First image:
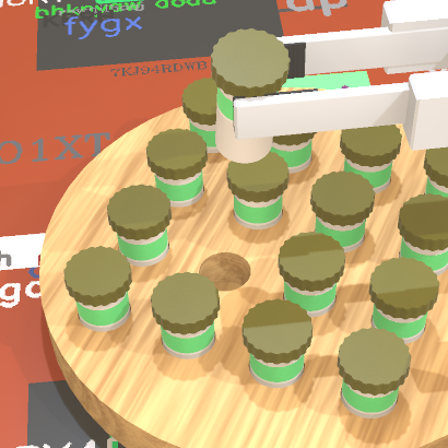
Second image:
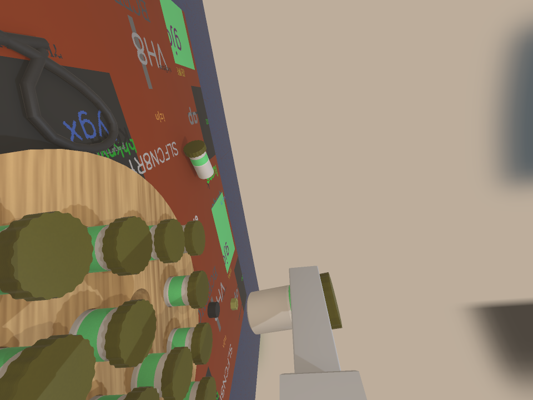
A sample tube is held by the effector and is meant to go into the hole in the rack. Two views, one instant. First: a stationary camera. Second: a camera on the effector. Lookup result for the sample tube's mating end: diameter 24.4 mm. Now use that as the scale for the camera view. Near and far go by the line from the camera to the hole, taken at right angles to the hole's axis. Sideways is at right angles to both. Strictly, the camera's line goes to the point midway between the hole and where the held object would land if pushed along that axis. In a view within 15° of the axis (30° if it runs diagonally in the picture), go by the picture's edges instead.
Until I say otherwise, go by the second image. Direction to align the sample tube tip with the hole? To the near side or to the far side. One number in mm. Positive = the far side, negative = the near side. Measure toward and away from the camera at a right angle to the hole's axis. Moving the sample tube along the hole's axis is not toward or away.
+6.6
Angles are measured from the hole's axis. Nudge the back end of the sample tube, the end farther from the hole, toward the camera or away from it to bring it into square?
Away from it
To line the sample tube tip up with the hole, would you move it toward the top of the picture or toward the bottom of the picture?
Up
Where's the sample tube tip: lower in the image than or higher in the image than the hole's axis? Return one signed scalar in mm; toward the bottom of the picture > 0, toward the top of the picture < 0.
+8.1
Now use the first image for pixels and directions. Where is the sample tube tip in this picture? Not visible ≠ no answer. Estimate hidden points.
[243, 142]
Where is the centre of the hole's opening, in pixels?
[224, 271]
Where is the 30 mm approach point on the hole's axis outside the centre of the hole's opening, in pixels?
[223, 228]
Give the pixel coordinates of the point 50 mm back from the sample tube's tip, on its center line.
[250, 59]
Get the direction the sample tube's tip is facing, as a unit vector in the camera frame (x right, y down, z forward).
[-0.03, 0.49, 0.87]
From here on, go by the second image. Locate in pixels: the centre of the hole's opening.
[140, 307]
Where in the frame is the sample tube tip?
[253, 312]
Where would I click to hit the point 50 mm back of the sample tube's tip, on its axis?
[333, 299]
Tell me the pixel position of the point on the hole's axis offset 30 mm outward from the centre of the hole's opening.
[181, 304]
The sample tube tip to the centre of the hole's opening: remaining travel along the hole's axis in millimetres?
80.9 mm
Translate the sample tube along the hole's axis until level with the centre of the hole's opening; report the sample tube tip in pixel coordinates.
[132, 321]
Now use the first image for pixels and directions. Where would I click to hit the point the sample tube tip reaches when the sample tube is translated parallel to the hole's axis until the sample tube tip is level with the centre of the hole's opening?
[245, 267]
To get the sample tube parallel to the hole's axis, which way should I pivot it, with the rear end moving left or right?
Left
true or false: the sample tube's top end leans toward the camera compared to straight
true
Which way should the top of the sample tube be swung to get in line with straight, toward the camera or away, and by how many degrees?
Away from the camera, 9°
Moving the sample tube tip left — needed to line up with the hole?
Yes
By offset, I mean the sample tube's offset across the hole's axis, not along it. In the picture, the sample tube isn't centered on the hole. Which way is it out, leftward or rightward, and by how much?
Rightward, 10.3 mm
